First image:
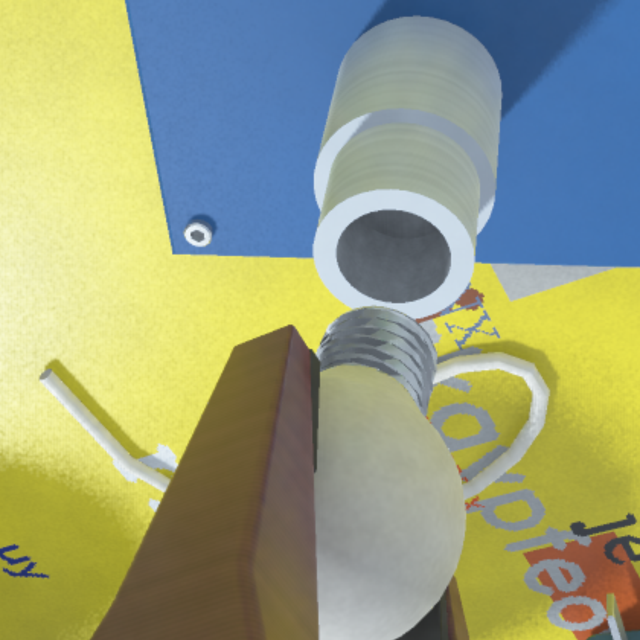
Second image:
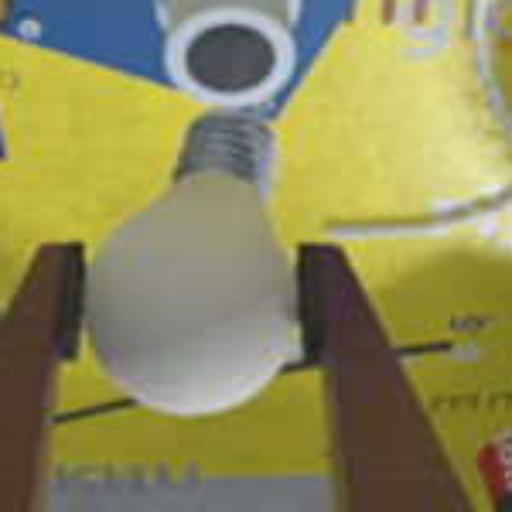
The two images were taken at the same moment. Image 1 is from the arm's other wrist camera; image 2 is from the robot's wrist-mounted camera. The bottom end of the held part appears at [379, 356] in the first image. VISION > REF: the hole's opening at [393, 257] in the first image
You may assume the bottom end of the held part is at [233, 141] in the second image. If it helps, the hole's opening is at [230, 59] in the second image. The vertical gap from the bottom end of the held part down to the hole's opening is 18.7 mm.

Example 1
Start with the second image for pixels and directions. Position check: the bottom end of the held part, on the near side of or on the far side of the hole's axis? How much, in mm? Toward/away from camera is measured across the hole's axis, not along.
0 mm

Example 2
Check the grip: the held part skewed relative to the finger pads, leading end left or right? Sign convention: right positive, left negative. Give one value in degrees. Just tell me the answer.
11

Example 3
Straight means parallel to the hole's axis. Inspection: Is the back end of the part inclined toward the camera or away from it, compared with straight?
The back end is inclined 2° toward the camera.

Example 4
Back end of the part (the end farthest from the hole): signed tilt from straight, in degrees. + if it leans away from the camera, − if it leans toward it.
-2°

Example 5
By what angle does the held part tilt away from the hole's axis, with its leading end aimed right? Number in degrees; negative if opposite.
11
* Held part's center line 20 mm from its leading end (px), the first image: [345, 454]
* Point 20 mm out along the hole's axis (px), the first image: [377, 364]
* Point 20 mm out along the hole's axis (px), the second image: [233, 147]
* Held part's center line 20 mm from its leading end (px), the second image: [206, 243]
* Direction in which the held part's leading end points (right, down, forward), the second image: [0.19, -0.73, 0.65]
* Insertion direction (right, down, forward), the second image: [0.00, -0.76, 0.65]
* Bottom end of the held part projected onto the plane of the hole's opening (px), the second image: [230, 58]
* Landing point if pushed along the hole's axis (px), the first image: [394, 257]
